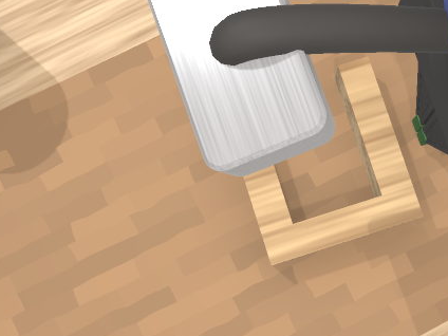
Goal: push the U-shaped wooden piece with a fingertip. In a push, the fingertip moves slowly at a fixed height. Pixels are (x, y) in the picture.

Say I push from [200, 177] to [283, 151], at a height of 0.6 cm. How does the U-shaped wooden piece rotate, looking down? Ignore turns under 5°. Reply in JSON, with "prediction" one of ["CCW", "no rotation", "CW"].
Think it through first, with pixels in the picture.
In the picture, it goes mostly right.
The center of mass is at [324, 176].
The push's line passes above the center of mass.
Pushing right, above the center of mass, turns it clockwise.
Answer: {"prediction": "CW"}
